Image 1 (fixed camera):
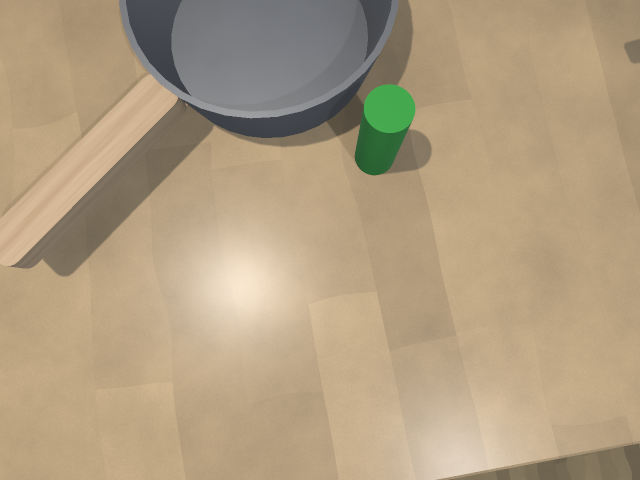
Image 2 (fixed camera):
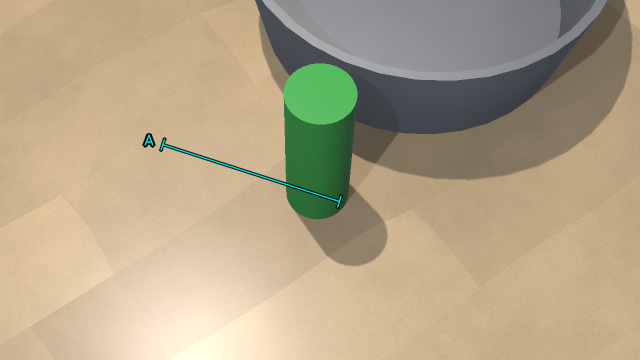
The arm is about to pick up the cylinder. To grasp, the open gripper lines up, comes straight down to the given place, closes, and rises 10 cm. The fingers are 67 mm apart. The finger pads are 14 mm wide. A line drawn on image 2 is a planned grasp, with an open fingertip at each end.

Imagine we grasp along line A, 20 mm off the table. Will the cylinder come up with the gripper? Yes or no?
No
